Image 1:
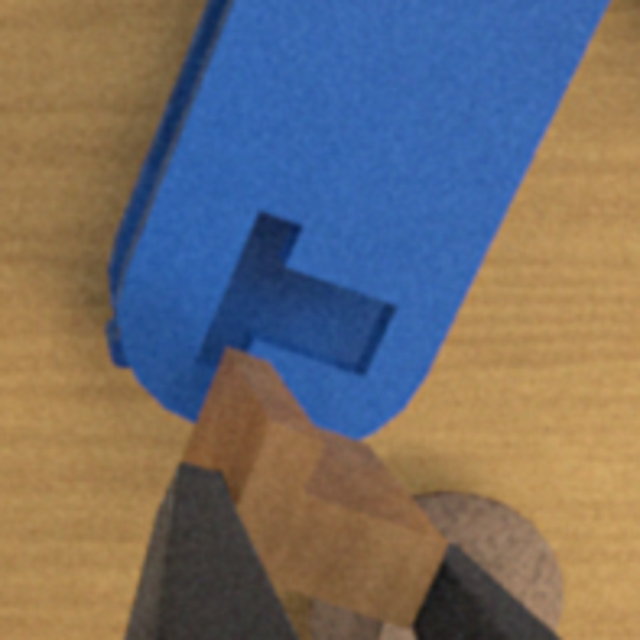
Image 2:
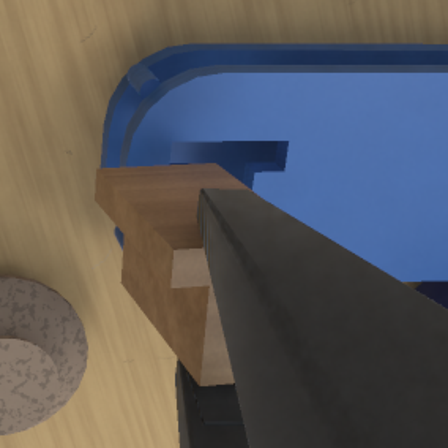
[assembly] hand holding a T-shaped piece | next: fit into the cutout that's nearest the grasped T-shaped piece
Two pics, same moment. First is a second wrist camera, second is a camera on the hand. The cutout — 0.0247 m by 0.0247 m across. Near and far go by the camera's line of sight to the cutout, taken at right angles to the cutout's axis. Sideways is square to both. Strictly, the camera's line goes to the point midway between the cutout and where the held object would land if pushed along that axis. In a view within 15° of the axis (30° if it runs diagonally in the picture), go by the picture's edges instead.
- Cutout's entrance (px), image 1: (304, 315)
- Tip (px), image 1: (274, 452)
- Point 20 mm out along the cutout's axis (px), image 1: (334, 360)
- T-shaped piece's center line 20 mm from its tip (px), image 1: (299, 497)
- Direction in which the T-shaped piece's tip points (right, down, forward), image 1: [0.02, -0.23, 0.97]
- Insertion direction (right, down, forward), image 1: [-0.01, -0.34, 0.94]
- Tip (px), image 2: (152, 224)
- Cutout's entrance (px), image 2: (223, 197)
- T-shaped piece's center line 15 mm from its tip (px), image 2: (180, 254)
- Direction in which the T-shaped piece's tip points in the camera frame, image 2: [-0.21, -0.31, 0.93]
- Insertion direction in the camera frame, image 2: [-0.11, -0.37, 0.92]
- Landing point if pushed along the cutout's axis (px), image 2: (139, 202)
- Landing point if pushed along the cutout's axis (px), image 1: (261, 424)

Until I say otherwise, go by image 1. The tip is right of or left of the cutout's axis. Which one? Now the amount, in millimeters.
13.1 mm left

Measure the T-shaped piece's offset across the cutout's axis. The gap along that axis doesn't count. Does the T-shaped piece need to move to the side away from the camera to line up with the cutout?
No

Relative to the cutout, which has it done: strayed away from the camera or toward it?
away

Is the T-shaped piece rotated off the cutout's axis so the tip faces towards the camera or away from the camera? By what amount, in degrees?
6° away

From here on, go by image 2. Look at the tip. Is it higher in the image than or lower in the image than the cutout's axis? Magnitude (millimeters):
0.4 mm lower

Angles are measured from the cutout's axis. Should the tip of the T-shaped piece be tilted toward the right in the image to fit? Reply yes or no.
yes
